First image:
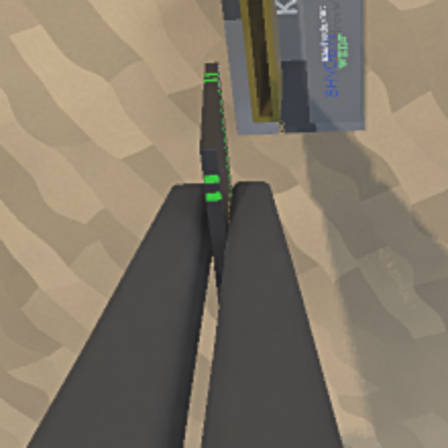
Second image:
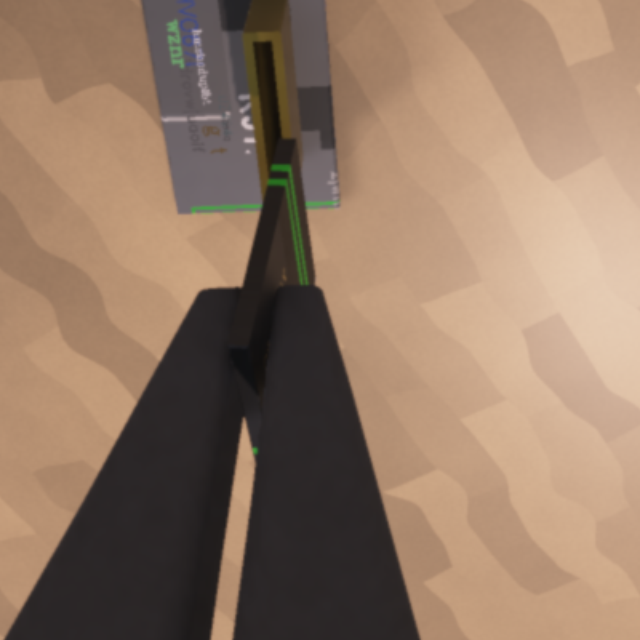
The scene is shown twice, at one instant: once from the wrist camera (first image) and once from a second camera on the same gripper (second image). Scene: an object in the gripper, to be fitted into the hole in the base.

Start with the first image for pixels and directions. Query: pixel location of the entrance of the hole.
(260, 60)

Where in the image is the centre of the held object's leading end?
(219, 133)

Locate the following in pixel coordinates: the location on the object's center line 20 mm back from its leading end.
(218, 191)

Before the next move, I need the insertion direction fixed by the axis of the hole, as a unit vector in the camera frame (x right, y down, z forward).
[0.01, -0.60, 0.80]

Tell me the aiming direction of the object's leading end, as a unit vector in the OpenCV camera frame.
[-0.09, -0.42, 0.90]

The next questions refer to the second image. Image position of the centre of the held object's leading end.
(298, 211)

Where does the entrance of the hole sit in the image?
(271, 122)

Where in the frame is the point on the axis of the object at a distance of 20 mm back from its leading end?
(272, 333)

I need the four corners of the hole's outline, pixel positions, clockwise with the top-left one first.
(252, 41), (272, 40), (288, 195), (270, 196)

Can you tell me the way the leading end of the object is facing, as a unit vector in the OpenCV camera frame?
[0.10, -0.71, 0.70]

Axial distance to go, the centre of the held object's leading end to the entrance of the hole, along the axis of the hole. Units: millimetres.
23.4 mm

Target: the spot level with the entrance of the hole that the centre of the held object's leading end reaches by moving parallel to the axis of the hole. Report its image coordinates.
(309, 125)

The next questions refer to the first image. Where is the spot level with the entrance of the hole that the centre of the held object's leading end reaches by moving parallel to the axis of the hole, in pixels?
(230, 58)

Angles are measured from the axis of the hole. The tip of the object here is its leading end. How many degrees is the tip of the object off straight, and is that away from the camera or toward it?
12.5°, away from the camera

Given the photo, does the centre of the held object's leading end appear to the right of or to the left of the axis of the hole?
left

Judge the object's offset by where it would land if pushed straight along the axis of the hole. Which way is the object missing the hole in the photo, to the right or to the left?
It's missing it to the left.

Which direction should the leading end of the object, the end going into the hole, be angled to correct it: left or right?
right

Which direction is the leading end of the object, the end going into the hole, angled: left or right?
left
